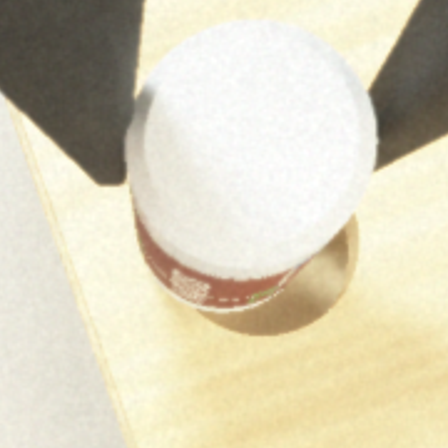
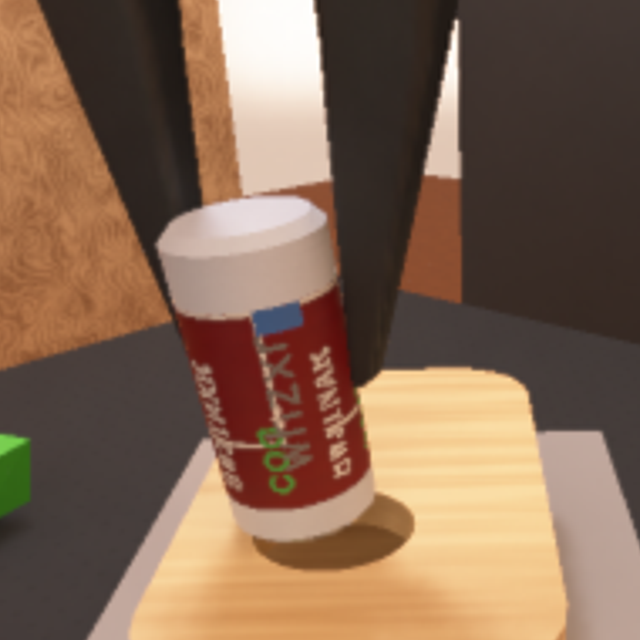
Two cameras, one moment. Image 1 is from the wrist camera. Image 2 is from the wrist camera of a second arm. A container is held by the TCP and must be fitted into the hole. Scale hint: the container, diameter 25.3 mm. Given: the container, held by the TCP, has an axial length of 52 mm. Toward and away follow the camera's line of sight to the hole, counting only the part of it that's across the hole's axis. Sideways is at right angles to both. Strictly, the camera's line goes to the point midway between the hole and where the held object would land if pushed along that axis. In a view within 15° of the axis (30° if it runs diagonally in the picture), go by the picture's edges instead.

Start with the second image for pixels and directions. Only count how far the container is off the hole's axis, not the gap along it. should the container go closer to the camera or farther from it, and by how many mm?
closer to the camera, 4 mm
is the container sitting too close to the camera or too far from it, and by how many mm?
too far from the camera, 4 mm
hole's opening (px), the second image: (334, 527)
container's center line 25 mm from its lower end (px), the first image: (233, 192)
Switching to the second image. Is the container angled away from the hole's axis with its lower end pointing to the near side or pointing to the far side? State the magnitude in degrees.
3° to the far side
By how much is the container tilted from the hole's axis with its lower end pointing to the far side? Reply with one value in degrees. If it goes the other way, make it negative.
+3
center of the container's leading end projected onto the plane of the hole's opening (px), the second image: (308, 517)
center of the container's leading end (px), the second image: (307, 507)
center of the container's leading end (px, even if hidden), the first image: (223, 226)
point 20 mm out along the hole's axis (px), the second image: (324, 422)
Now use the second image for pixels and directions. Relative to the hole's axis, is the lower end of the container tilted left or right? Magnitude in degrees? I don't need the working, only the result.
6° right
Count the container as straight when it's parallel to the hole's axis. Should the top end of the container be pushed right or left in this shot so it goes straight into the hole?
Right.
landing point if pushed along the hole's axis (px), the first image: (221, 230)
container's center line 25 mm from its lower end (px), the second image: (277, 380)
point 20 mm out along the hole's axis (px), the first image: (285, 203)
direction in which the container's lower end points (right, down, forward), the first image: [0.12, -0.03, 0.99]
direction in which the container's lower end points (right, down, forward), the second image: [0.10, 0.85, 0.51]
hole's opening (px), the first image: (262, 241)
